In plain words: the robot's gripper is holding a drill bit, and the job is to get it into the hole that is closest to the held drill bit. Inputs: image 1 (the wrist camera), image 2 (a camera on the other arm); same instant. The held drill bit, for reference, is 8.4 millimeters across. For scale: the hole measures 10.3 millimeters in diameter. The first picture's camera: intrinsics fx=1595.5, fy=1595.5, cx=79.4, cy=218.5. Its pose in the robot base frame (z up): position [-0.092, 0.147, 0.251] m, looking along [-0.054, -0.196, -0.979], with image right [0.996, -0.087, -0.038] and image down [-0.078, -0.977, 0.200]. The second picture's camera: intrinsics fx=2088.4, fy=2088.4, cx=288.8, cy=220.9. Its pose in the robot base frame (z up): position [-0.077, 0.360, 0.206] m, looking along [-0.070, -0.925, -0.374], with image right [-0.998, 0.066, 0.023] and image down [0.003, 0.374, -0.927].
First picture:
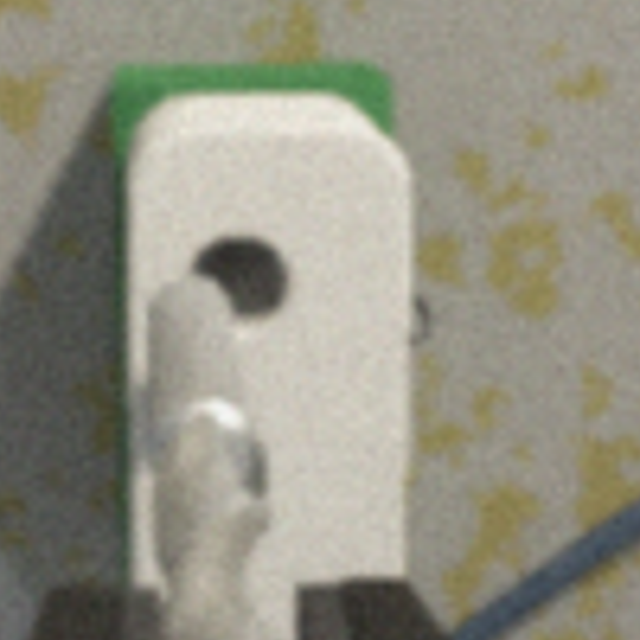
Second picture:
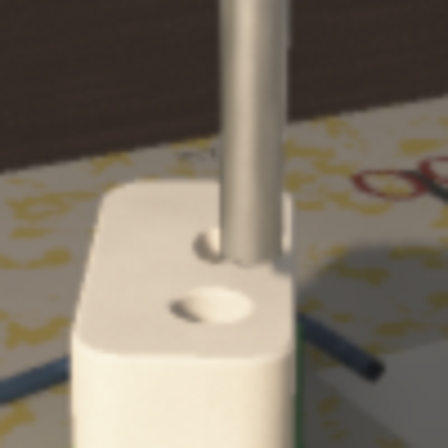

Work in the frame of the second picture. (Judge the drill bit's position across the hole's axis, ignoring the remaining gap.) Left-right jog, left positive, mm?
5.2 mm

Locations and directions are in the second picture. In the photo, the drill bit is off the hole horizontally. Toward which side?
The right side

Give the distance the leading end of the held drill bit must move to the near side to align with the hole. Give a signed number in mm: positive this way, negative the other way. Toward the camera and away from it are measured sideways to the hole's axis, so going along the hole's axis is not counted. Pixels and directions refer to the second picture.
1.2

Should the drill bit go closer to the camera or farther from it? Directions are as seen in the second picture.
Closer
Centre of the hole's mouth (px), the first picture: (237, 285)
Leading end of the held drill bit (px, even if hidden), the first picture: (188, 315)
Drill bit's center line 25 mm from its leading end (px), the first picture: (197, 392)
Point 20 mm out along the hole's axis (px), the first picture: (250, 339)
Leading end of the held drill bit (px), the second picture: (251, 257)
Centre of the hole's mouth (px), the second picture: (210, 305)
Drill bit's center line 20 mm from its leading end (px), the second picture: (253, 113)
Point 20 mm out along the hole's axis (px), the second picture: (212, 164)
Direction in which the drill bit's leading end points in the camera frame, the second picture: [-0.02, 0.93, 0.37]
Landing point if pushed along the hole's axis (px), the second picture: (250, 302)
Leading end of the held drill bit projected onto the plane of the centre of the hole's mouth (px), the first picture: (186, 298)
